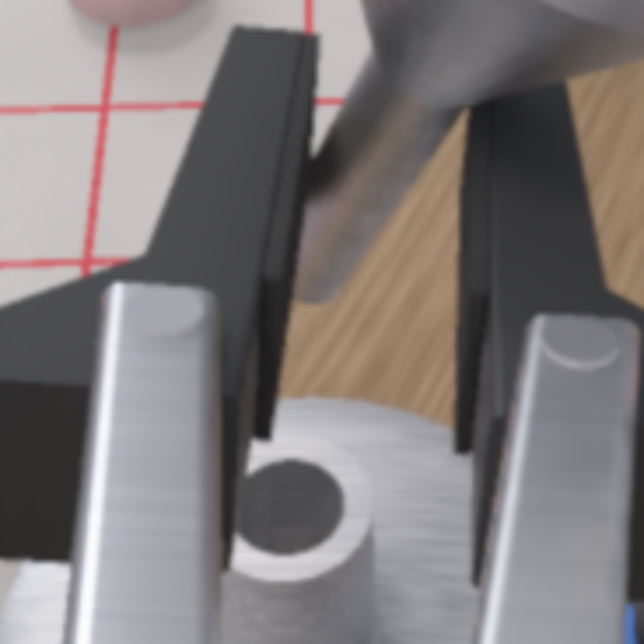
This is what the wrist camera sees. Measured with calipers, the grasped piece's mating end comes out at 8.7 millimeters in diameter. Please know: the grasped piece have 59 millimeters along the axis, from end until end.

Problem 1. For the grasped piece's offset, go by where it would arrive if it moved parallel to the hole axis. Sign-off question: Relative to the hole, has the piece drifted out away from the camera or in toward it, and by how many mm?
Out away from the camera, 3 mm
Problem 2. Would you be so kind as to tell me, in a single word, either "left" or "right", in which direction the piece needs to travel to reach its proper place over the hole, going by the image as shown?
left
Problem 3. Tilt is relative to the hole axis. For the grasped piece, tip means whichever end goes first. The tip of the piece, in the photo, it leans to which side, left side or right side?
left
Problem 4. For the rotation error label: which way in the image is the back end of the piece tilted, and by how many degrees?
Right, 24°
